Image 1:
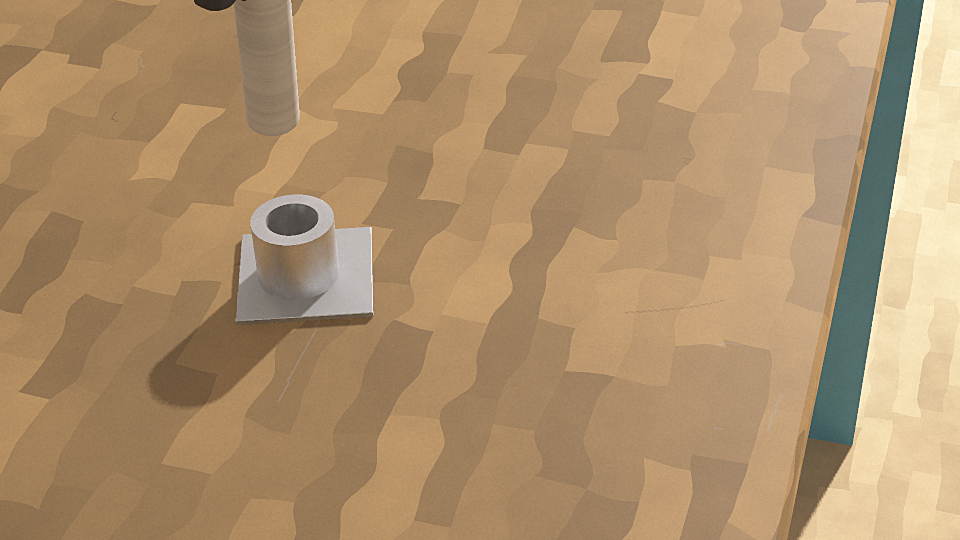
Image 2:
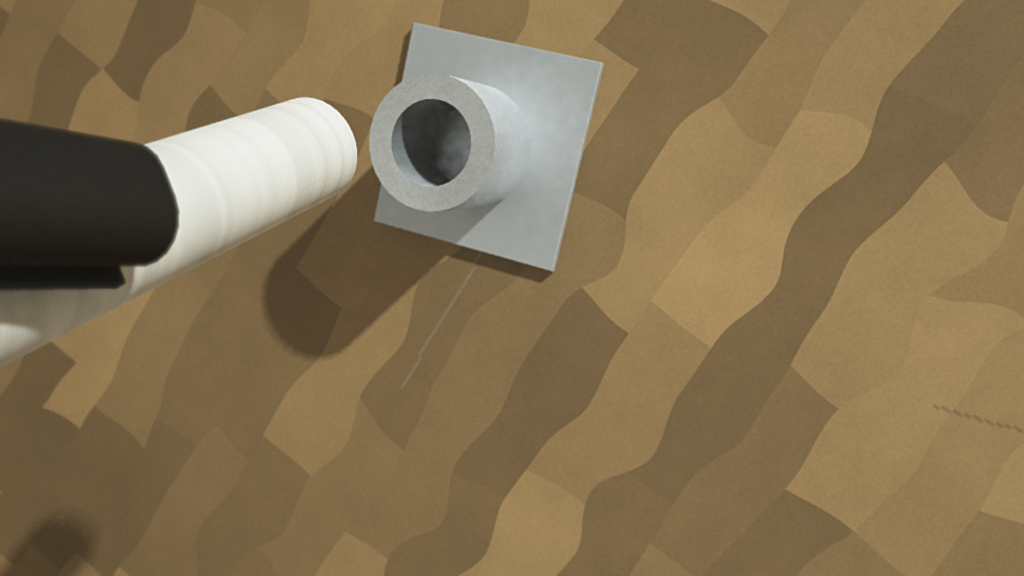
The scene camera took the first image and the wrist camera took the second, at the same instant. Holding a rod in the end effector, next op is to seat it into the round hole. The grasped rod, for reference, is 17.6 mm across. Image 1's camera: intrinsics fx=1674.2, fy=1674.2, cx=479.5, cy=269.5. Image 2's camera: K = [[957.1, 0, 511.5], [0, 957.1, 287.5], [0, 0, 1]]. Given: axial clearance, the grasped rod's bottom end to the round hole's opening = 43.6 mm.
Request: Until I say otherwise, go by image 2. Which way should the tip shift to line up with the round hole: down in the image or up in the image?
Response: up

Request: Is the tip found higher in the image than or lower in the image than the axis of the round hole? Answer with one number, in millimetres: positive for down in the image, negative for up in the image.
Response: 2

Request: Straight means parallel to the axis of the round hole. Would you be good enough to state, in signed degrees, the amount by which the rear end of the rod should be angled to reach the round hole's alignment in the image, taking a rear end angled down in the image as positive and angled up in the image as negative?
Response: -13°

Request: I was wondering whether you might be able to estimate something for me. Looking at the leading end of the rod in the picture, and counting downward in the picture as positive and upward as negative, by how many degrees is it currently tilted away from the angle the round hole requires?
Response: -13°
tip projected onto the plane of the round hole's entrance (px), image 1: [286, 224]
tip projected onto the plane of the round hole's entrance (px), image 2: [420, 152]
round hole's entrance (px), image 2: [430, 142]
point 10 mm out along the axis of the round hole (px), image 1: [289, 196]
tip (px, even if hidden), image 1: [273, 120]

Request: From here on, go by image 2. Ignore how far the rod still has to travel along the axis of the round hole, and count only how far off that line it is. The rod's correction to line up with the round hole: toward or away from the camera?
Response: Toward

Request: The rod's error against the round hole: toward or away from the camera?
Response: Away
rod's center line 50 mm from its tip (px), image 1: [263, 10]
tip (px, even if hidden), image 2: [316, 146]
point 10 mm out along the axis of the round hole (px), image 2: [411, 141]
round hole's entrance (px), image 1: [292, 219]
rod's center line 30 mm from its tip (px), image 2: [213, 189]
